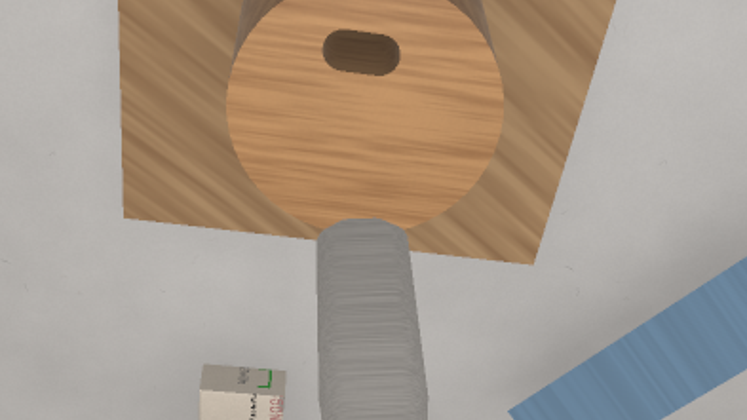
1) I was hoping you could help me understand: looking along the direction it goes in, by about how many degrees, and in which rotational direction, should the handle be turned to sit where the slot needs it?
9° clockwise

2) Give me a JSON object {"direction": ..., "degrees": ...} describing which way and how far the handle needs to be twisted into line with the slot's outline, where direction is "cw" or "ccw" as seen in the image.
{"direction": "cw", "degrees": 9}

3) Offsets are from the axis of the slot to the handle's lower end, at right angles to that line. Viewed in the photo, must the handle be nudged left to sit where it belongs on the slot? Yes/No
No

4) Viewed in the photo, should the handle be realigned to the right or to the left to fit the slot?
Right

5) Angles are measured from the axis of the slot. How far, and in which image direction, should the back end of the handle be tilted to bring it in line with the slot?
2° to the left
